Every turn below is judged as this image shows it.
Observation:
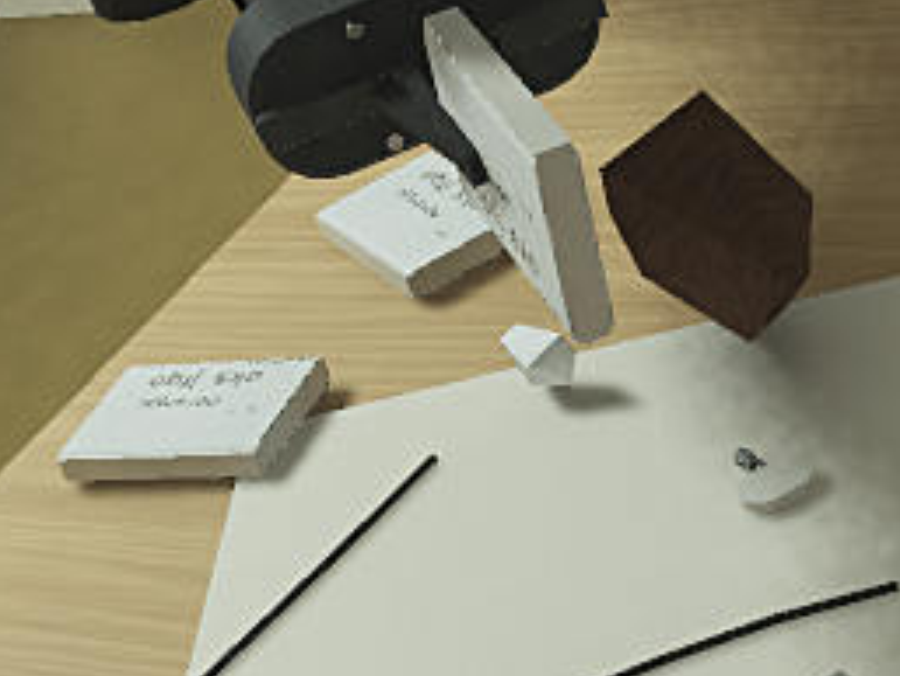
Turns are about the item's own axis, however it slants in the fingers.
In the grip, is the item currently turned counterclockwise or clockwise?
clockwise

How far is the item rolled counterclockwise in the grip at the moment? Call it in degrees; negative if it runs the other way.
-4
